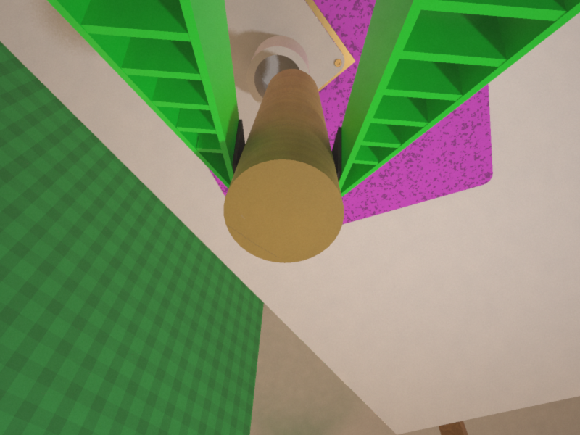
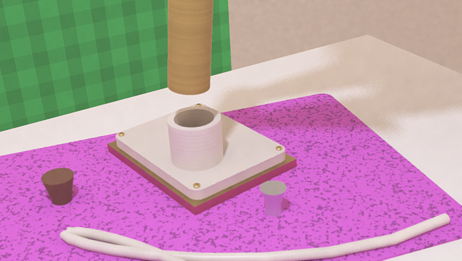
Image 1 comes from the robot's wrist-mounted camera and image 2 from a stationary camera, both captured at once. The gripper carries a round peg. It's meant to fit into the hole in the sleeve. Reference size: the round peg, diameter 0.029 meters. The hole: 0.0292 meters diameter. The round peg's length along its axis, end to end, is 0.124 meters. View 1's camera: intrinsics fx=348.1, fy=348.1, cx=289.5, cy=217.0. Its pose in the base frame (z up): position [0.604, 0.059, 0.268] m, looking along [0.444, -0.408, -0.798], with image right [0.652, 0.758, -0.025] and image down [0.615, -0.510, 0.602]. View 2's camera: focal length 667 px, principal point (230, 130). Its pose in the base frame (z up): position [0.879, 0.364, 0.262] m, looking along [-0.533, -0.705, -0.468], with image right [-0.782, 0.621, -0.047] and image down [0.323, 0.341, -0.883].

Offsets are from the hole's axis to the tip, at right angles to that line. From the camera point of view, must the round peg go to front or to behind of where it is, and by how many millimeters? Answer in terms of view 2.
To behind, 9.1 mm

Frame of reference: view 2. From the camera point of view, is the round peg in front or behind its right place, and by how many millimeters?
In front, 9.1 mm

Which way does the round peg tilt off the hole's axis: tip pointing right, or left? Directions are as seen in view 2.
Left

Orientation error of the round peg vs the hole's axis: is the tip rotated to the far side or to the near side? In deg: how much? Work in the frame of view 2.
Far side, 1 degree
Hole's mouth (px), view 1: (278, 80)
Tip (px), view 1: (292, 97)
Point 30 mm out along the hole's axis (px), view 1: (275, 96)
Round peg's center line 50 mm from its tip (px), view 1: (290, 124)
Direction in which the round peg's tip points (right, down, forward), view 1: [0.02, -0.52, 0.85]
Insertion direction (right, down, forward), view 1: [0.02, -0.60, 0.80]
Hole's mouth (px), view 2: (194, 118)
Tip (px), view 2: (188, 86)
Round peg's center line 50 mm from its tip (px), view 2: (190, 15)
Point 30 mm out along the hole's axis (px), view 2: (190, 79)
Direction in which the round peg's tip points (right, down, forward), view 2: [-0.05, 0.88, 0.47]
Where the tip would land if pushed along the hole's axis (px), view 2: (192, 123)
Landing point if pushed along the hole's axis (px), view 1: (293, 81)
